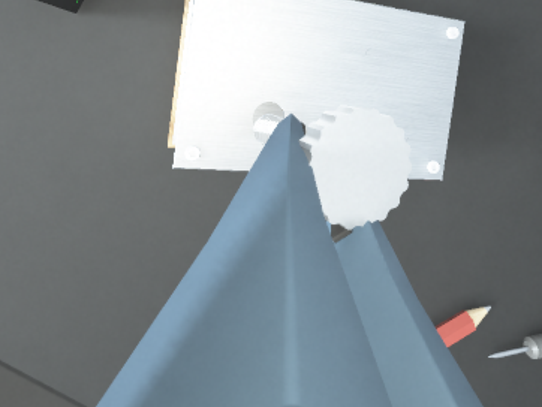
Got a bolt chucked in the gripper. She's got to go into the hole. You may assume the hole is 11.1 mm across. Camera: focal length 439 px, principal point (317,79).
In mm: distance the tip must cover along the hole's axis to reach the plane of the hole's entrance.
8.9 mm
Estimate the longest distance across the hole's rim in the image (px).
33
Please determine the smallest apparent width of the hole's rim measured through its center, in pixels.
31
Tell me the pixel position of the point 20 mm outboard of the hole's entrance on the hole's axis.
(283,128)
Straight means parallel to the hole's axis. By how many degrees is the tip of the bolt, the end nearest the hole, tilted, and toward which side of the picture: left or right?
6° to the left
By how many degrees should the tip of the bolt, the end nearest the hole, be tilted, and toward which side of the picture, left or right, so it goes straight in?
6° to the right
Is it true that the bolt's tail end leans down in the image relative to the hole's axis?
No
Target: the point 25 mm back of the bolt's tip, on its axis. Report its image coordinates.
(297,141)
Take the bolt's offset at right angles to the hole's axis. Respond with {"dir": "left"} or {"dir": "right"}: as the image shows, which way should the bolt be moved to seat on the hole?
{"dir": "right"}
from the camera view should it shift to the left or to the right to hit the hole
to the right
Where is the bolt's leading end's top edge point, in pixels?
(267,114)
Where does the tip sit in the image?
(267,129)
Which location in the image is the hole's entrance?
(268,118)
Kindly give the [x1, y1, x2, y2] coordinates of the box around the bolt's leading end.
[253, 114, 282, 144]
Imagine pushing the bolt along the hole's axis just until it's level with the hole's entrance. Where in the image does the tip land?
(262,124)
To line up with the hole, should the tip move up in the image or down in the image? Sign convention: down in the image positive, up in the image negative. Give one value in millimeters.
-2.1
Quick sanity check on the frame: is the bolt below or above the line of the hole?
Below
